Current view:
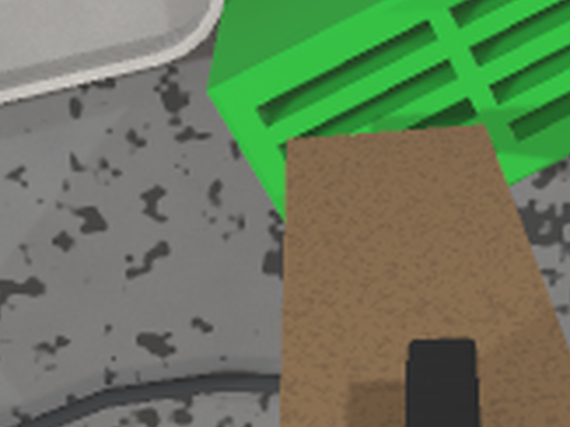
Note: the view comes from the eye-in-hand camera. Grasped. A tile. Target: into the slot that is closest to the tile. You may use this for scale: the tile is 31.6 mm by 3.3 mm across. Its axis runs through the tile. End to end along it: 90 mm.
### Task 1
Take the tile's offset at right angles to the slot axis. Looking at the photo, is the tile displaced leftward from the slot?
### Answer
No
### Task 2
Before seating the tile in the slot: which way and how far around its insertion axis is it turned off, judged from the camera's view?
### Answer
clockwise 25°
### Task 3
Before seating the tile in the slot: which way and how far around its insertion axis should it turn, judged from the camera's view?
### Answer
counterclockwise 25°
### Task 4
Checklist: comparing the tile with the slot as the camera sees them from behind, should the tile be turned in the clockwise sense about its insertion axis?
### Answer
No
